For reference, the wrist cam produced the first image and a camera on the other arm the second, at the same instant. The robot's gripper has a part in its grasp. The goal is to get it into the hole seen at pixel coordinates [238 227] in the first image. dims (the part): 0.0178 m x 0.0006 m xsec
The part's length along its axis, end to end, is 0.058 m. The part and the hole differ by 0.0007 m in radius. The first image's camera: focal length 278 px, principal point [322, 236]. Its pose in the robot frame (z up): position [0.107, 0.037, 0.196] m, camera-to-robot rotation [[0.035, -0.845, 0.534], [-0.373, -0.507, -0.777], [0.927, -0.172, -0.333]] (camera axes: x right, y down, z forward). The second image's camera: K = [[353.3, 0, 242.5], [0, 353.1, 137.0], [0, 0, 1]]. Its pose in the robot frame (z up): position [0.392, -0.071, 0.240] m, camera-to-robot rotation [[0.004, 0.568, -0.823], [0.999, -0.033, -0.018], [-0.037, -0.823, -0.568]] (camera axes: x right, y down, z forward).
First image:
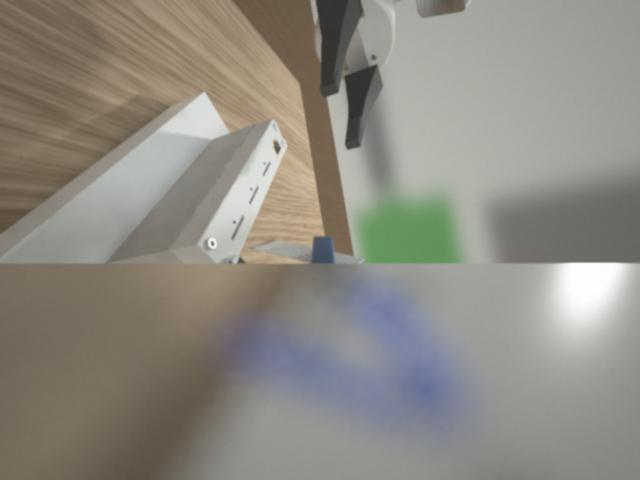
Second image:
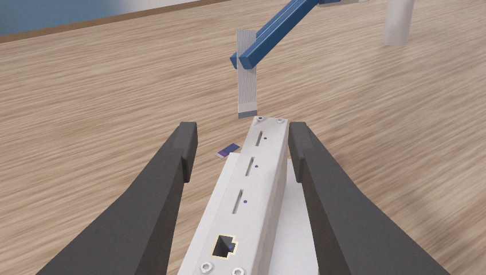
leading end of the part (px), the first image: [261, 243]
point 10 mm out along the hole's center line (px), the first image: [253, 224]
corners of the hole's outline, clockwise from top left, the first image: [242, 215], [244, 217], [233, 240], [231, 238]
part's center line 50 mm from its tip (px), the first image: [341, 261]
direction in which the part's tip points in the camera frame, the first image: [-0.84, -0.15, 0.52]
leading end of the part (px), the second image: [248, 117]
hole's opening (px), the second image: [259, 137]
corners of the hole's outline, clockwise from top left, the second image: [260, 130], [263, 130], [258, 146], [255, 145]
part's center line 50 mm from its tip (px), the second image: [246, 42]
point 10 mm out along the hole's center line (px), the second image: [259, 125]
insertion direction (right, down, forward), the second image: [0.04, 0.82, 0.57]
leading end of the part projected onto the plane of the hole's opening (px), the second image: [248, 131]
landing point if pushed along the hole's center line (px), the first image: [243, 246]
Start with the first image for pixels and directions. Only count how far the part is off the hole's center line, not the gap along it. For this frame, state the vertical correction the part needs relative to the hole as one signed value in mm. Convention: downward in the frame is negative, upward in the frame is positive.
+11.3 mm
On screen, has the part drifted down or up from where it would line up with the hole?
Down
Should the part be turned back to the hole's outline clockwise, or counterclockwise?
counterclockwise
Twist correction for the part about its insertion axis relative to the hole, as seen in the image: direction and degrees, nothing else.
counterclockwise 32.0°
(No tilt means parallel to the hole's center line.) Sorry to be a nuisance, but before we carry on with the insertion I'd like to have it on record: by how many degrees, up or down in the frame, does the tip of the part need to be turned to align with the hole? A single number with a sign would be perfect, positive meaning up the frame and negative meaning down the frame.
-16.7°
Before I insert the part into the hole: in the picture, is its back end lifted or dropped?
Dropped
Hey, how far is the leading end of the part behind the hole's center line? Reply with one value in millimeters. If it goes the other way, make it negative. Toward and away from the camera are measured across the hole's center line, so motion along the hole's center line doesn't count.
+0.6
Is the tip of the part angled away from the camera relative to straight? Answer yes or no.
yes
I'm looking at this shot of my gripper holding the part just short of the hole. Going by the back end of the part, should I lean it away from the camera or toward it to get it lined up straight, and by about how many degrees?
Away from the camera, 14.4°
